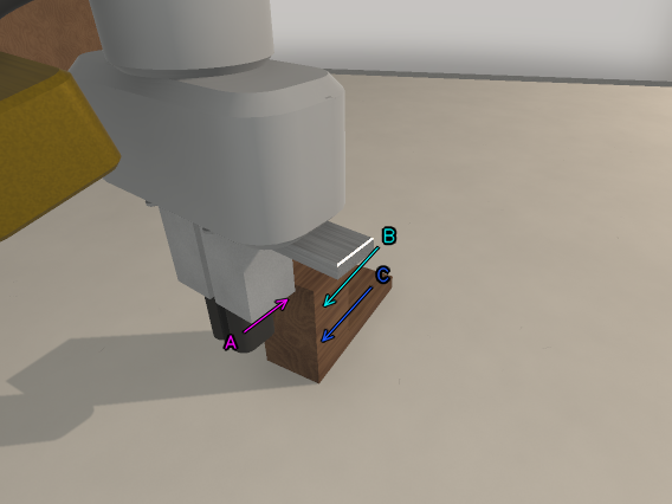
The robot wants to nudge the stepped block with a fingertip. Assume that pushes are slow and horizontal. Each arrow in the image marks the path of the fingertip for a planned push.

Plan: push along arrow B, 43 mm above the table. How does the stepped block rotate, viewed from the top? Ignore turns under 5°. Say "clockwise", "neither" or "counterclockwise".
clockwise
